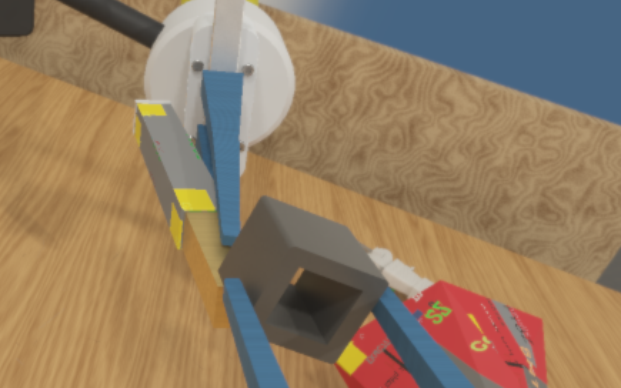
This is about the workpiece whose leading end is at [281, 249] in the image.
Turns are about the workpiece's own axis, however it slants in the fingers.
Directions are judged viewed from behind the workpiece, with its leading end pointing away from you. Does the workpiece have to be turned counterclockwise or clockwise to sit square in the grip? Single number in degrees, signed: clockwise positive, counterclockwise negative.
-23
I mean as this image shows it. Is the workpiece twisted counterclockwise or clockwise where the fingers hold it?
Clockwise
